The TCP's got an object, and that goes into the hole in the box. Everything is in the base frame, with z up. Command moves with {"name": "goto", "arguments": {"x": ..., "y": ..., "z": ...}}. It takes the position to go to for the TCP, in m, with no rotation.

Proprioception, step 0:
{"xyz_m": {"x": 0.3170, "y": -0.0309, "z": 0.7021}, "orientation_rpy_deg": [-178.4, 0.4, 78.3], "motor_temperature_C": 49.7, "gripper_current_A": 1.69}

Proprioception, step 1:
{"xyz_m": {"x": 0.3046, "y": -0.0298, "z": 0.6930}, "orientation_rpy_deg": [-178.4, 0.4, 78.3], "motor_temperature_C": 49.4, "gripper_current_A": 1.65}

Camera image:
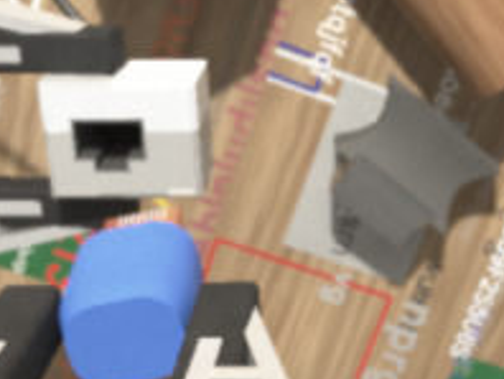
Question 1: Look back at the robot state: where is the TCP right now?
{"x": 0.3046, "y": -0.0298, "z": 0.6930}
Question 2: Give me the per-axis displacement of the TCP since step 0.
{"x": -0.0124, "y": 0.0011, "z": -0.0091}
